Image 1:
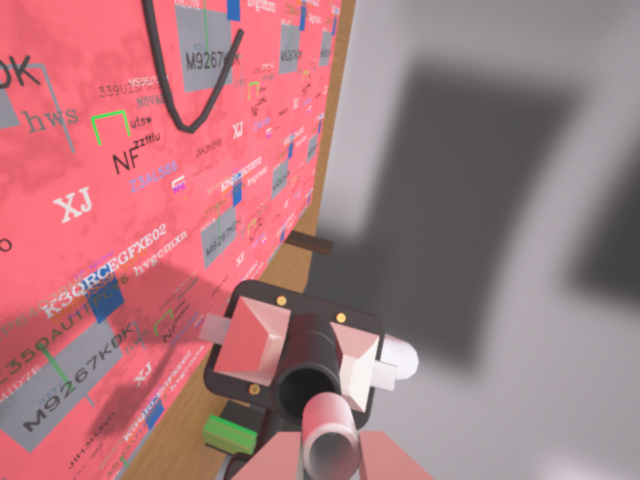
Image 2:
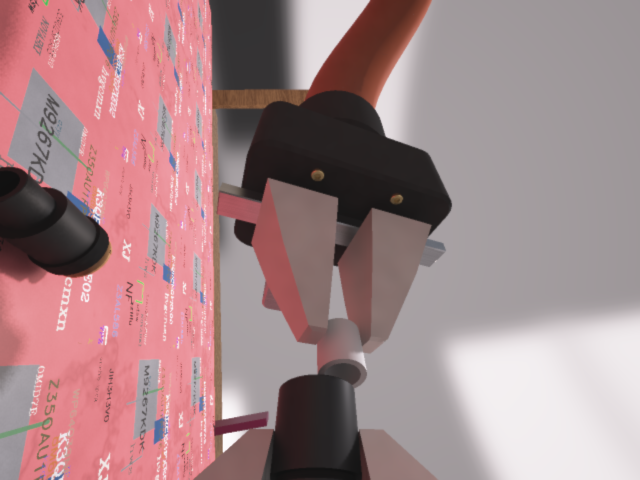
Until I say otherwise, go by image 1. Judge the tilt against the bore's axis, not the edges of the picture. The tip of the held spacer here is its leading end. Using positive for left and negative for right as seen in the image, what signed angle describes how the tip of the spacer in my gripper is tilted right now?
2°
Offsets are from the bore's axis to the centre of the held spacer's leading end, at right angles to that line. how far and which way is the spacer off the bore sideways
6.3 mm right
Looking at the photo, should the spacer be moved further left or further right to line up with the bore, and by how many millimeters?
Further left, 6.3 mm
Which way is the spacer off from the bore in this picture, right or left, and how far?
Right, 6.3 mm
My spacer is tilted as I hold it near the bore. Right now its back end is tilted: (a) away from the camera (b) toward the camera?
b
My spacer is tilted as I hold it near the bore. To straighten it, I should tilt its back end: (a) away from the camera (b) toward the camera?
a
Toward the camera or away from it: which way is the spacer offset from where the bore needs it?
Away
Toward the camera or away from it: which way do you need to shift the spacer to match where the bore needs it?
Toward
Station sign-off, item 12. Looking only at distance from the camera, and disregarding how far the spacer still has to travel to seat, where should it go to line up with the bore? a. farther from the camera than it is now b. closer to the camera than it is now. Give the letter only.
b
